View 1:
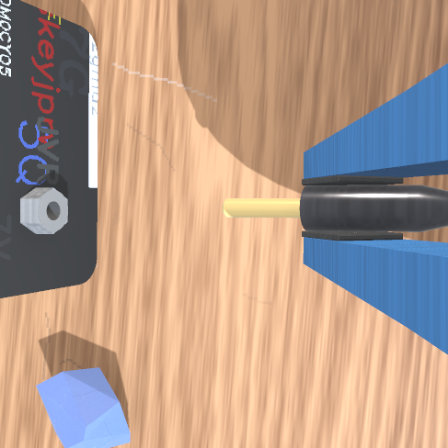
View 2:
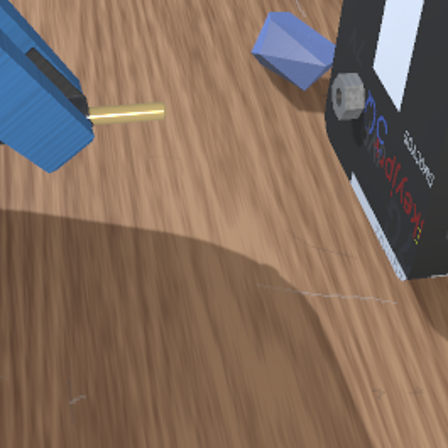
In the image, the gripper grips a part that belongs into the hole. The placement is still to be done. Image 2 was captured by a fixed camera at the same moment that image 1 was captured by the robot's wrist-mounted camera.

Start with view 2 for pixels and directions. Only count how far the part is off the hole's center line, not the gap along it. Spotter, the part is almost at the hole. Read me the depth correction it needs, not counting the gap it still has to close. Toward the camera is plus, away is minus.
-1.1 mm

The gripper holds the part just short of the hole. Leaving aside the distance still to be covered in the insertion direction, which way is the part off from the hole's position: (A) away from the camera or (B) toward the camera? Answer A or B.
B
